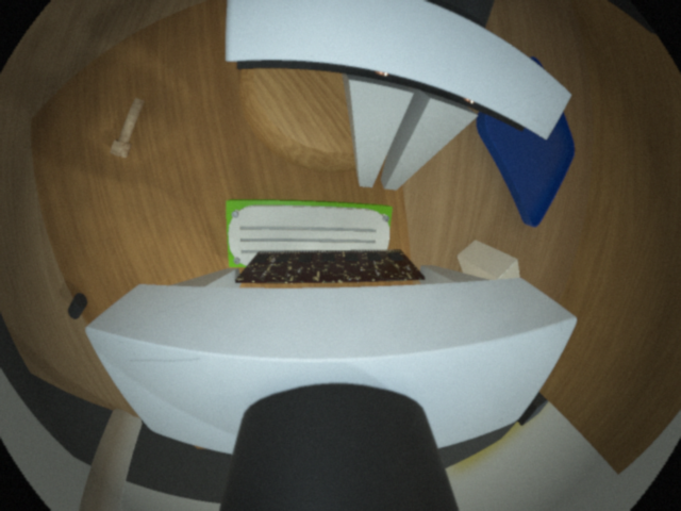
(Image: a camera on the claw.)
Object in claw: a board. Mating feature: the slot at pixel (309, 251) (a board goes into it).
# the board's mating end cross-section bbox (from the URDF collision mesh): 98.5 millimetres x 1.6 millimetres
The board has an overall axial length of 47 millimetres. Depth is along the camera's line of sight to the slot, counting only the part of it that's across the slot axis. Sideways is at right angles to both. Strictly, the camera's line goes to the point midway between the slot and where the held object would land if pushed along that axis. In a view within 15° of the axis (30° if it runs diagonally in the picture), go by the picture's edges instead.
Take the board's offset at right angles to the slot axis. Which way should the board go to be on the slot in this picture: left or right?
left
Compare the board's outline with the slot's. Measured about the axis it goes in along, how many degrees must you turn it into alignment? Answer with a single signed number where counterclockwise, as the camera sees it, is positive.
-4.7 degrees
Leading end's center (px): (329, 251)
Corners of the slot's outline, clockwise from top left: (243, 250), (371, 250), (371, 253), (243, 253)
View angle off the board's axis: 18.4°
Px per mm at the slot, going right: 1.4
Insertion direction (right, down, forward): [-0.23, -0.33, 0.92]
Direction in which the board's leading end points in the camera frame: [-0.05, -0.33, 0.94]
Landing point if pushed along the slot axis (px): (326, 246)
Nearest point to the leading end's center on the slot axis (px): (311, 257)
